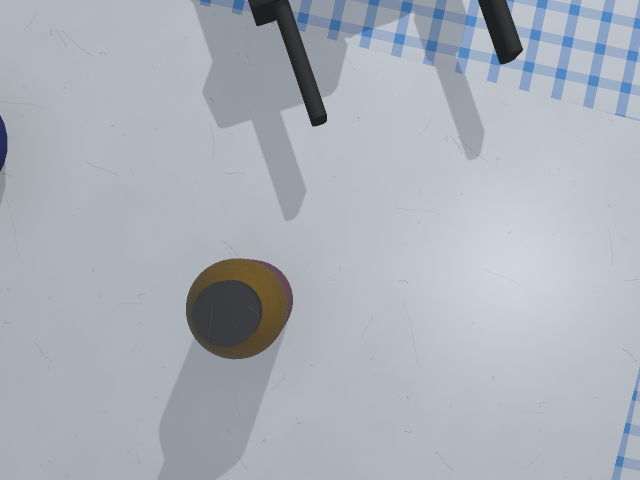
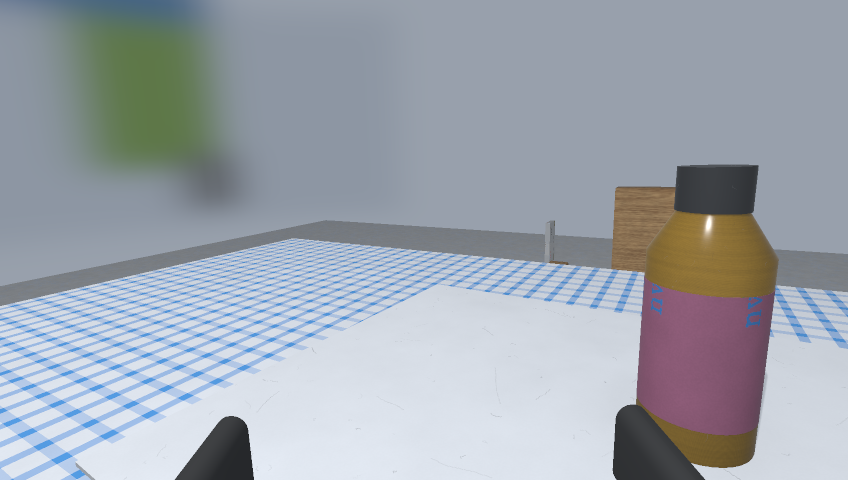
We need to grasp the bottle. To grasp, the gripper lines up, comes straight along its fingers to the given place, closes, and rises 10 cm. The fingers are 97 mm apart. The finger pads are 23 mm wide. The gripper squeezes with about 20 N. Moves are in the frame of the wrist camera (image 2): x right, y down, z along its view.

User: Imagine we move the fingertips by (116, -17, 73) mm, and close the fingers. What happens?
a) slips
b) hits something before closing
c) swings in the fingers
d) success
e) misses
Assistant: d

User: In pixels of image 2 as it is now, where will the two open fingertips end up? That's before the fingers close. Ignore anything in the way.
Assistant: (583, 333) and (808, 326)
